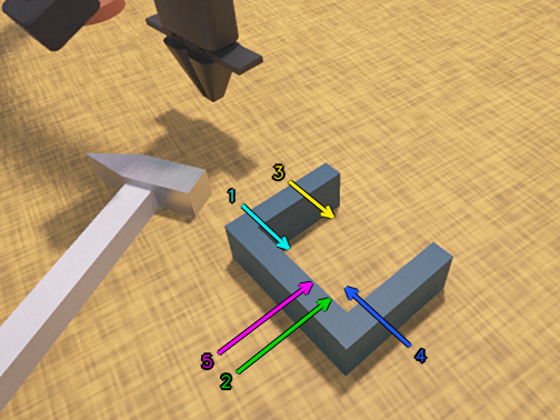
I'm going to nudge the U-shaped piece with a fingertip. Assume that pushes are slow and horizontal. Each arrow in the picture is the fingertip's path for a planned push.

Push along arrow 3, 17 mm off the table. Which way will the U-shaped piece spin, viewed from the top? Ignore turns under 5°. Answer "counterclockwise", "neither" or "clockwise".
clockwise

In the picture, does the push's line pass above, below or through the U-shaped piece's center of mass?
Above it

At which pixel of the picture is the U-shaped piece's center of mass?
[321, 267]

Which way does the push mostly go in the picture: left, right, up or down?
right

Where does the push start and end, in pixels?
From [290, 182] to [331, 216]
